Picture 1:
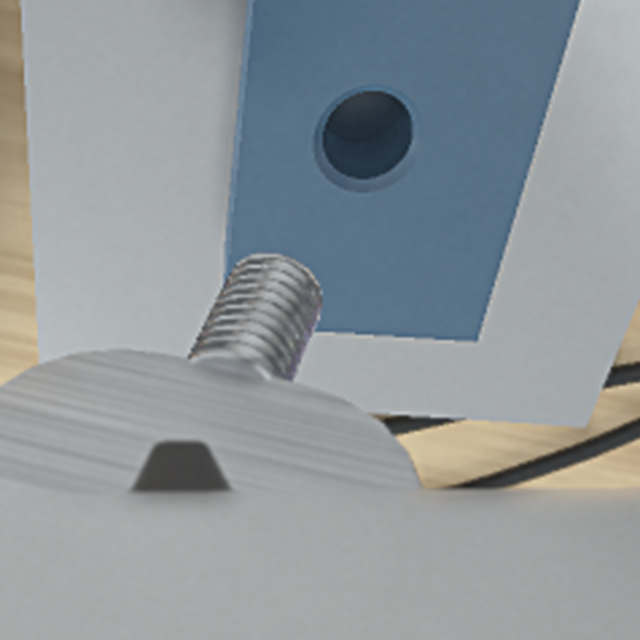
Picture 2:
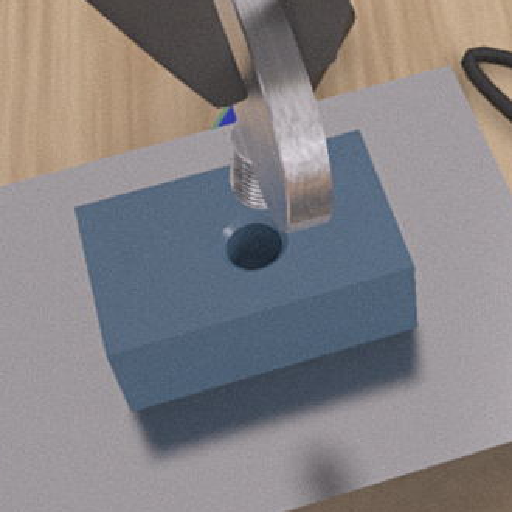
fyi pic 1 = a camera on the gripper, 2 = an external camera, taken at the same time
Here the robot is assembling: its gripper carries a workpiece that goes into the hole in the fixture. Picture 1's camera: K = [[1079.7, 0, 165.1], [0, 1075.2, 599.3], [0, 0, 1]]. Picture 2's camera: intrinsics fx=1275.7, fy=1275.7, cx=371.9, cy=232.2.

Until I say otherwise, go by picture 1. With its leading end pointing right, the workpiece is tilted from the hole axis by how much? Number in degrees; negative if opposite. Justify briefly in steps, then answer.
Leading end at (274, 294)
20 mm back along its center line: (214, 428)
If it were straight, that would be at (278, 421)
The difference has a component of 65.8 px left
At about 11.66 px/mm, that's 65.8 / 11.66 = 5.6 mm
Its tail end leans asin(5.6 / 20) = 16° that way, so its leading end points right
Answer: 16
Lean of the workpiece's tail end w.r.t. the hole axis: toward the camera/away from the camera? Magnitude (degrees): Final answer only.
1° away
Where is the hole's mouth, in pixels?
(368, 140)
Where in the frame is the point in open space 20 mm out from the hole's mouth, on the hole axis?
(383, 228)
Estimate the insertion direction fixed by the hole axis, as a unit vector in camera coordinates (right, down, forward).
[0.05, -0.74, 0.68]
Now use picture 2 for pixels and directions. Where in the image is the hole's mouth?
(253, 242)
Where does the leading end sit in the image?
(261, 182)
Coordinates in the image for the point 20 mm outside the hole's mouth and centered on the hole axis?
(237, 172)
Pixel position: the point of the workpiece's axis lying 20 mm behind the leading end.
(265, 122)
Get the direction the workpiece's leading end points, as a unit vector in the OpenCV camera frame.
[-0.11, 0.38, 0.92]
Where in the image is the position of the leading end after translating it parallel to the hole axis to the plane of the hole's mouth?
(283, 286)
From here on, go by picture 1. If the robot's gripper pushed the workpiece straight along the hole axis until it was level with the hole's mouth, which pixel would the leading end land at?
(270, 157)
